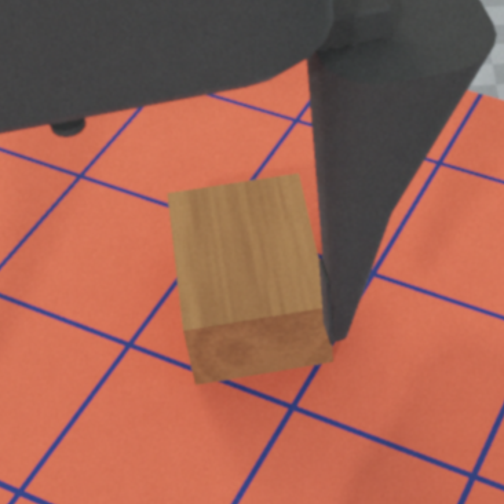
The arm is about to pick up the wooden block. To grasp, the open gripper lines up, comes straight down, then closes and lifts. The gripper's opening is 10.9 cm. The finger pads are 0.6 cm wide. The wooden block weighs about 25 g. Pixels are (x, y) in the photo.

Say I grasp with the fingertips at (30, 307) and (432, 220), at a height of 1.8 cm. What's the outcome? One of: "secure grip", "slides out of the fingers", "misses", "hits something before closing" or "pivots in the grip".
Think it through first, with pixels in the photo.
Way in: clear.
The fingers overlap it by 0.5 cm from their tips.
Width at the pads: 3.6 cm
Once gripped, the pads press on it head-on.
Weight: about 25 g
Center of mass: (248, 275), 0.1 cm horizontally from the middle of where it's gripped
The pads can hold that.
Answer: secure grip
